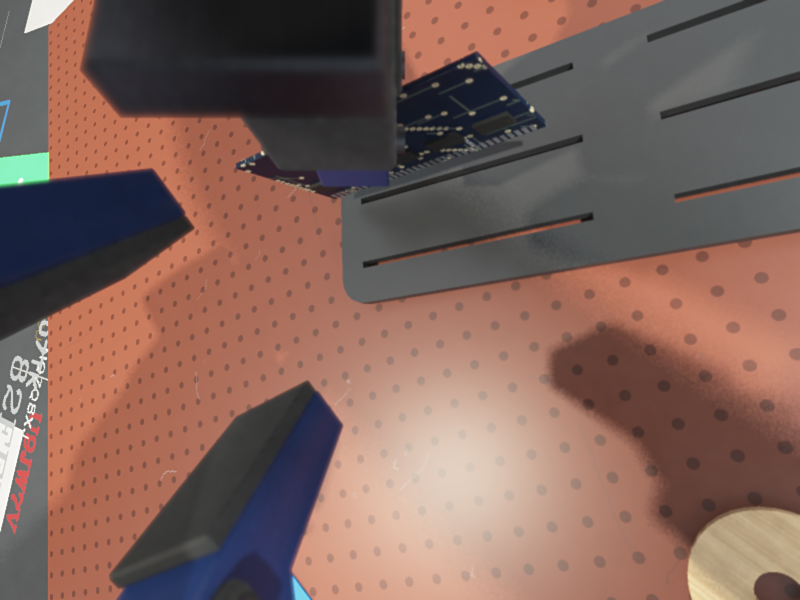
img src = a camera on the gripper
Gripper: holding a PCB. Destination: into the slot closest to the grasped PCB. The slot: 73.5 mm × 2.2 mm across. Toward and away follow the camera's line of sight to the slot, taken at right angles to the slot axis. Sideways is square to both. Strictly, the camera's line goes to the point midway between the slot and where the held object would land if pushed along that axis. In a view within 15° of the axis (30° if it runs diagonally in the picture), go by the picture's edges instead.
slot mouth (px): (459, 173)
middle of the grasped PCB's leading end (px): (426, 165)
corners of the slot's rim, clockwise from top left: (362, 198), (578, 135), (579, 142), (363, 204)
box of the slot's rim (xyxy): [362, 135, 579, 204]
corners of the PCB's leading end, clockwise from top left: (338, 193), (540, 122), (541, 128), (338, 198)
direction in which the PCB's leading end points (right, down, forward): [0.57, 0.04, 0.82]
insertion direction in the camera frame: [0.50, 0.16, 0.85]
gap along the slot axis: 10 mm
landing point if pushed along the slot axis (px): (441, 178)
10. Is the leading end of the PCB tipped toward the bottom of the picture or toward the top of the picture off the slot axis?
up
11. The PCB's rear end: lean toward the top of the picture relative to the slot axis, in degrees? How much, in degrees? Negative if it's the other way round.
-8.0
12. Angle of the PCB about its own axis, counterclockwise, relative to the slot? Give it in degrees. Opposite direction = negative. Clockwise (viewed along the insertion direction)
-0.6
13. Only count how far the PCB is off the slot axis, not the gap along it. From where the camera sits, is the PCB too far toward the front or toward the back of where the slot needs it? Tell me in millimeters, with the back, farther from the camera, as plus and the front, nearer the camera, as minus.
+4 mm
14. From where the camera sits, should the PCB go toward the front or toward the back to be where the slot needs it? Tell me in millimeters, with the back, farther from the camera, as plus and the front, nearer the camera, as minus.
-4 mm
